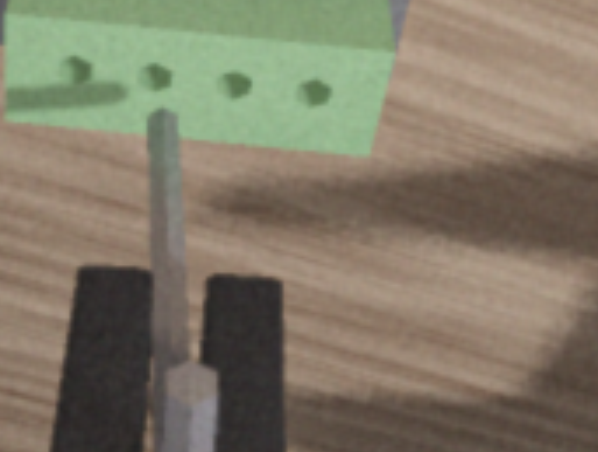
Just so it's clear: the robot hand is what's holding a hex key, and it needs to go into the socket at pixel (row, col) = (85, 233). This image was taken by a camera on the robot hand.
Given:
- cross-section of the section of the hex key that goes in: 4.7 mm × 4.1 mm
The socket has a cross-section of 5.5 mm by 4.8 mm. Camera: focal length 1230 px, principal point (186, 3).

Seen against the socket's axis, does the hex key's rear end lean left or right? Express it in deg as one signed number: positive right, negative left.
5

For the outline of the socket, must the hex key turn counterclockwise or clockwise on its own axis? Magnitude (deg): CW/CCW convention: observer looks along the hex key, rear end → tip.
Can't tell exactly from this view: probably between 12° clockwise and 21° counterclockwise. A closer look or another angle would help.

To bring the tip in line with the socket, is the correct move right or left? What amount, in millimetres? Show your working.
Tip at (162, 119), socket at (233, 85)
Gap along the axis ≈ 7.0 mm
Pushed straight in, it lands at (165, 85)
Its miss has a component of 67.8 px left
Scale that way ≈ 7.22 px/mm
Offset = 67.8 / 7.22 = 9.4 mm
Answer: Right, 9.4 mm

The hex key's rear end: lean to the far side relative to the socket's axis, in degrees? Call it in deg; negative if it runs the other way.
-7

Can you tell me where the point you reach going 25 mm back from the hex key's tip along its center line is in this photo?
(167, 248)

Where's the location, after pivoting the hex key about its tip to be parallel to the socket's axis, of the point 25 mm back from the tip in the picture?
(148, 266)
